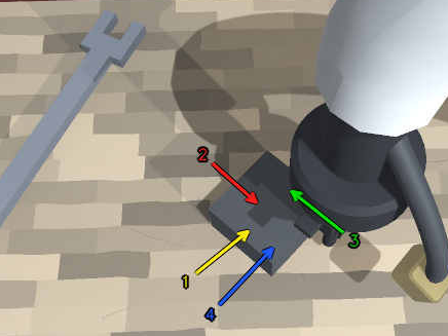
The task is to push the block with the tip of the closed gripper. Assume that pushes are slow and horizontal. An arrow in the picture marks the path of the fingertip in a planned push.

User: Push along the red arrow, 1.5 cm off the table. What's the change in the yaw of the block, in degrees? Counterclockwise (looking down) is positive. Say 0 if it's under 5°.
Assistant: 0
